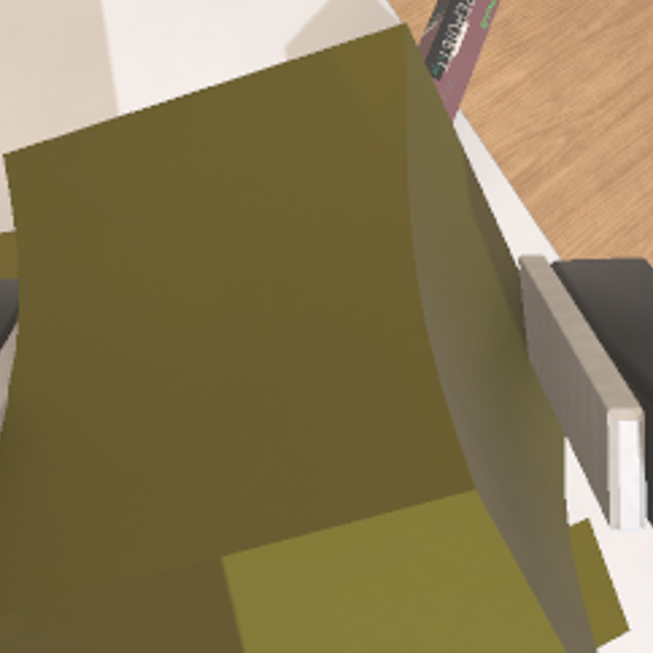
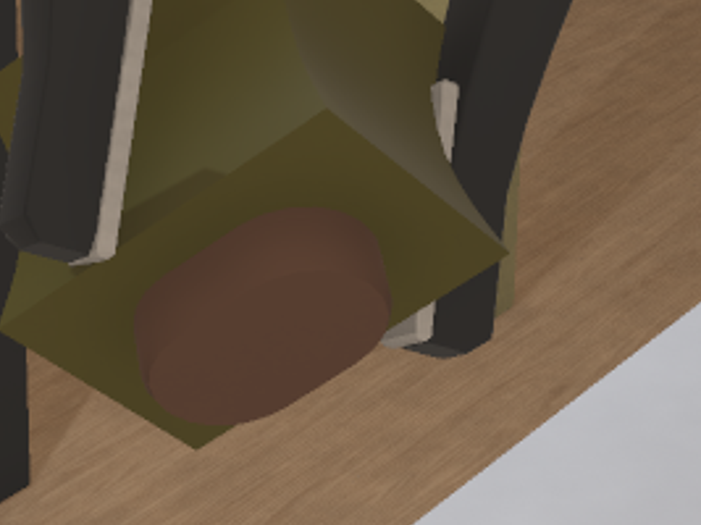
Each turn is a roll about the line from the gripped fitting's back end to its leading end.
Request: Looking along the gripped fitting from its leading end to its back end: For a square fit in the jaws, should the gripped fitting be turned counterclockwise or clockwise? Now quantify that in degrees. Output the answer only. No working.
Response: Counterclockwise, 21°
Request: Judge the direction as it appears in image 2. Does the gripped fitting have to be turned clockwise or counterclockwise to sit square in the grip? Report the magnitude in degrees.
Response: Counterclockwise, 21°
